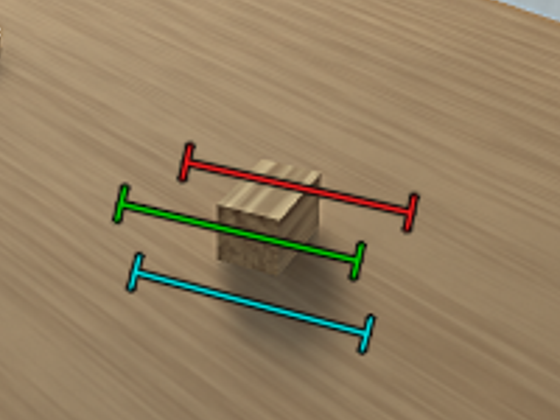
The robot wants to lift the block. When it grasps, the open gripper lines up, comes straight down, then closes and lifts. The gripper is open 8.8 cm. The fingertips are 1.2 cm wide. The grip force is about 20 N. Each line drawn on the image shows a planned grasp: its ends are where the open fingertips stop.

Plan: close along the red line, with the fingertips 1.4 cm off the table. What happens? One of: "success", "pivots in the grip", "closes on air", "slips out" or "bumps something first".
success
